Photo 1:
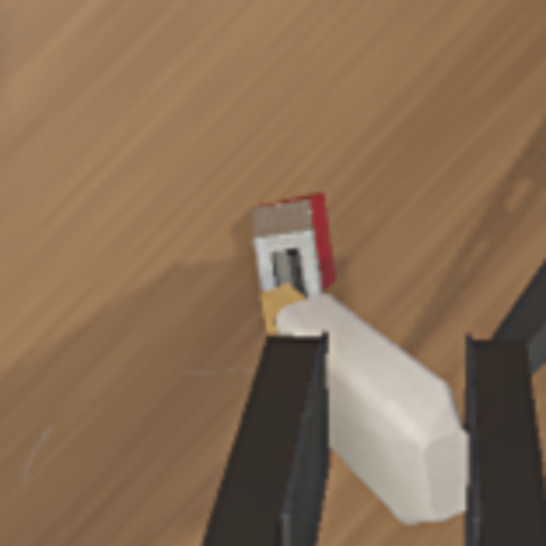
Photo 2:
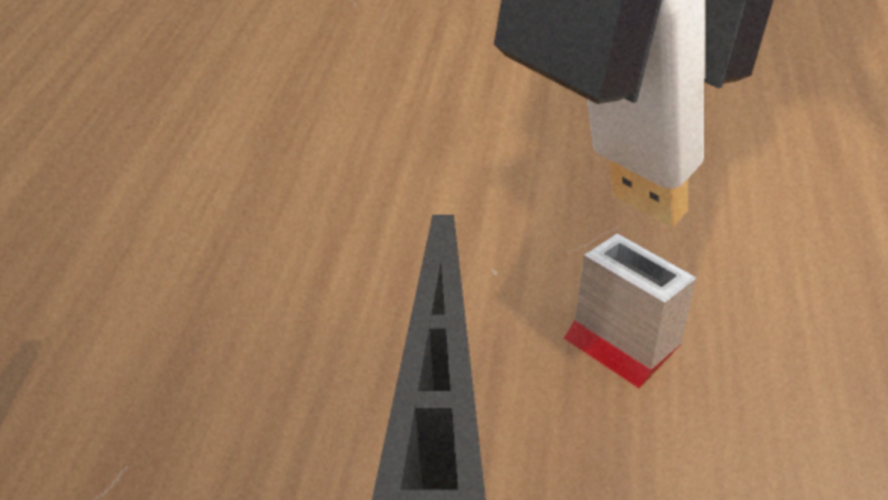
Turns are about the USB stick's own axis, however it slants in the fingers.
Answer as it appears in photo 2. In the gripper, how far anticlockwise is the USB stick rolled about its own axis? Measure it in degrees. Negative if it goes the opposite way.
9

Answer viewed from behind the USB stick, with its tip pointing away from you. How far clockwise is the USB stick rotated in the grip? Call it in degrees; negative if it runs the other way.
-9

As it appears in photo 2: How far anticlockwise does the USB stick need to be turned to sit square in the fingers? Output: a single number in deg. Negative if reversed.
-9
